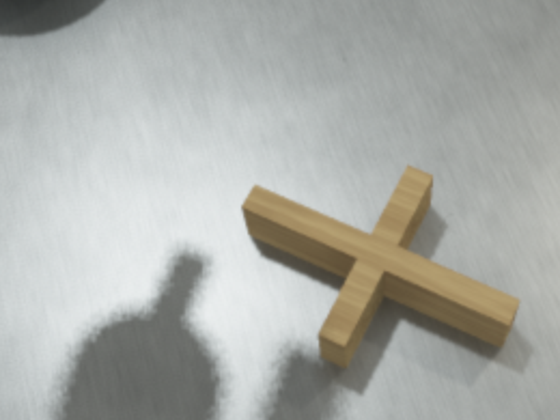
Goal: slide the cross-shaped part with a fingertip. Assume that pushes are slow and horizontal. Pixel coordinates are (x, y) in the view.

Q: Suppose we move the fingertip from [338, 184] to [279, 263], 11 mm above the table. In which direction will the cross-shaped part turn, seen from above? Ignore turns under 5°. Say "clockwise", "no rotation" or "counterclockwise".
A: counterclockwise
